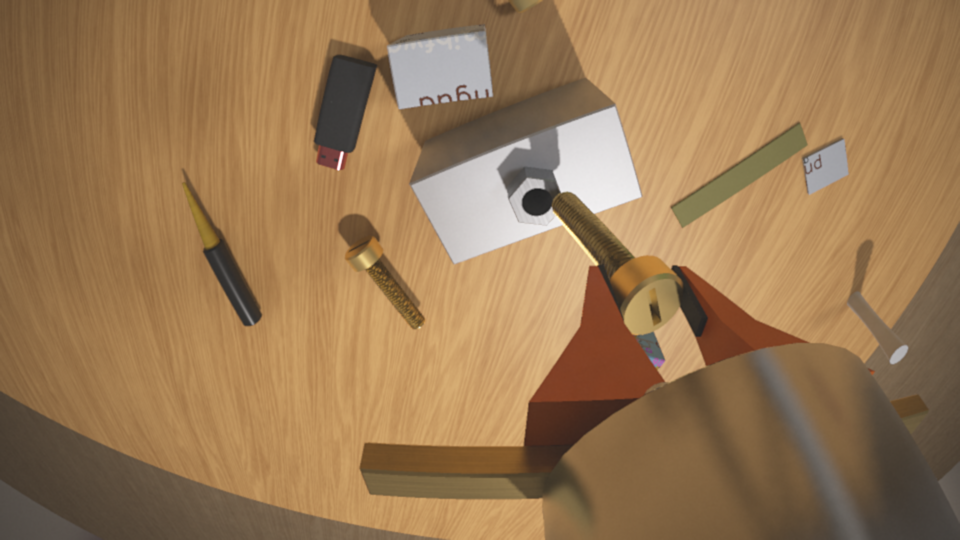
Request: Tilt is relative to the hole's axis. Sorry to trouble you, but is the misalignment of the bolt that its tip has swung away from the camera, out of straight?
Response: No
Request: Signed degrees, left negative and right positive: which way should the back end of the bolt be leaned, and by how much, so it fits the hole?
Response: -13.6°
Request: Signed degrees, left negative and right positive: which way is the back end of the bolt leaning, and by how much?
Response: +13.6°
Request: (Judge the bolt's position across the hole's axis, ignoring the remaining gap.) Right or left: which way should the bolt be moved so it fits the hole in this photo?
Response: left
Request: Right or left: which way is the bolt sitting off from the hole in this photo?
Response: right
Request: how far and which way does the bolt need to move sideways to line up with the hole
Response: 8.9 mm left
